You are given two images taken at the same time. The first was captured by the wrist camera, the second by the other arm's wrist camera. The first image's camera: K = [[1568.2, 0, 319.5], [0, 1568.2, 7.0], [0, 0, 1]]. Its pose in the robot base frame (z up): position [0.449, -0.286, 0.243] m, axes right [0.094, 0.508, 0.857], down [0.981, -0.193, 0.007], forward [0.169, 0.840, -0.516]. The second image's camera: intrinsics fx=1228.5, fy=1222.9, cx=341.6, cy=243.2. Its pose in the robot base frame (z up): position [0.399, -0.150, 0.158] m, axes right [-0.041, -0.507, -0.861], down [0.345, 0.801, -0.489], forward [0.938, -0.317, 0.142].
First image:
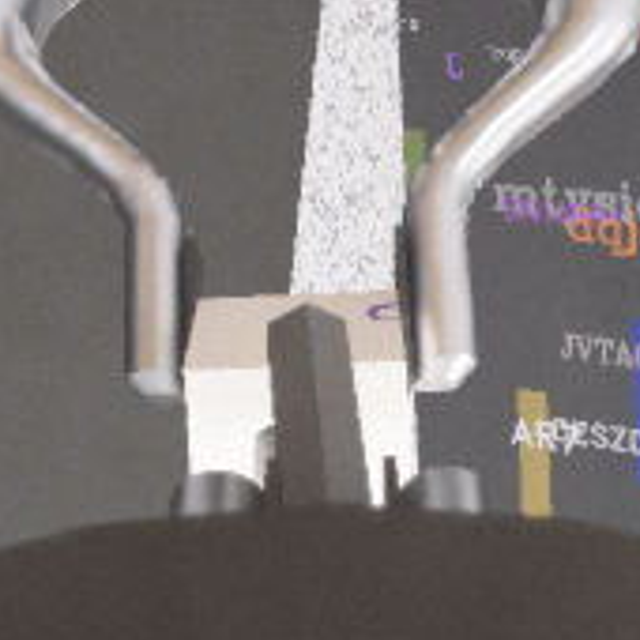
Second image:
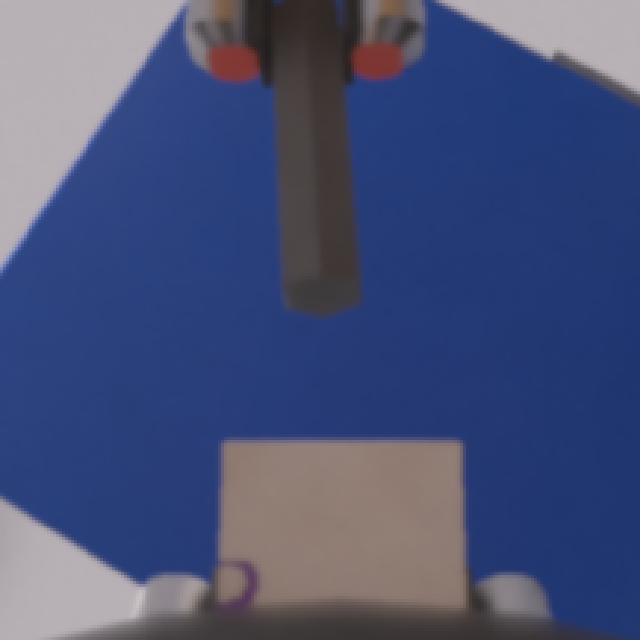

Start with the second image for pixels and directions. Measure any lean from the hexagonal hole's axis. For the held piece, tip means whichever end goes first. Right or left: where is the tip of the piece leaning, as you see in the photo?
right

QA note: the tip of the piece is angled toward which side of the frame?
Right

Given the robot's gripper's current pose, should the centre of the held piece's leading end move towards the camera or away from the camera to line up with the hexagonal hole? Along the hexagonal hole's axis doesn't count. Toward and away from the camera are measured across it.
away

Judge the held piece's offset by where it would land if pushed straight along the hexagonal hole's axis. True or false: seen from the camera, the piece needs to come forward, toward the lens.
False

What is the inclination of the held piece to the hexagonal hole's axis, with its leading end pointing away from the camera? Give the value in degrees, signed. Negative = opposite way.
-13

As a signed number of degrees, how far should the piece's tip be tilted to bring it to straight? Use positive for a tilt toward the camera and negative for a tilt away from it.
-13°
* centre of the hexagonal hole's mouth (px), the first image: [289, 456]
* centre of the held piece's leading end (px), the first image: [306, 338]
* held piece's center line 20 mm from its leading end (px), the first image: [323, 493]
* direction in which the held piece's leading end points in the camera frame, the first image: [-0.07, -0.38, 0.92]
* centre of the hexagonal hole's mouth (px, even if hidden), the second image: [352, 460]
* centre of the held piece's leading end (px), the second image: [322, 297]
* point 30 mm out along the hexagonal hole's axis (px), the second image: [351, 172]
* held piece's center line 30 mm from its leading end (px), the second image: [306, 38]
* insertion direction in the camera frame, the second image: [0.00, 0.94, -0.35]
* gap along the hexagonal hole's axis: 11.2 mm
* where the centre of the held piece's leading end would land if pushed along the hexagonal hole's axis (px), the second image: [322, 425]
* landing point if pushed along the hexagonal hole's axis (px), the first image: [307, 292]

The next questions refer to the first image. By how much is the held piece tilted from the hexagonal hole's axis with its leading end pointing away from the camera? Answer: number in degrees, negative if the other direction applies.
-13

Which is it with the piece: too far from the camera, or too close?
Too close to the camera, 16.3 mm.

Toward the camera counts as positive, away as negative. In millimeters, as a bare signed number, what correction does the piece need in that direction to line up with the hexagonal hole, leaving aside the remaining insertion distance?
-16.3
